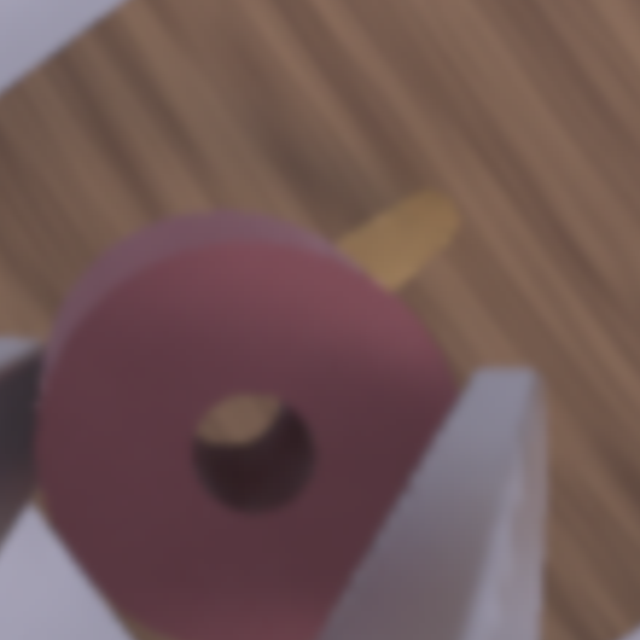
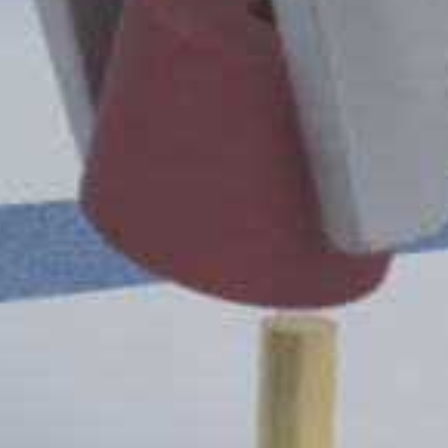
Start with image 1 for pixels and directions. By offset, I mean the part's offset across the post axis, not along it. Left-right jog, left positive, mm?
-4 mm
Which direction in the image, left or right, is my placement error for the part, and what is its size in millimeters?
Left, 4 mm
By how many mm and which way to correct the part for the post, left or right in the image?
4 mm right
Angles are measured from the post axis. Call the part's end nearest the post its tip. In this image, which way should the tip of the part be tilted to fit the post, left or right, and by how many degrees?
Right, 20 degrees
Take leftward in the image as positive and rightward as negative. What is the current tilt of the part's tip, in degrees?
20°
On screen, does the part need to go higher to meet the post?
Yes
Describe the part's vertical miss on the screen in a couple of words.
Too far down
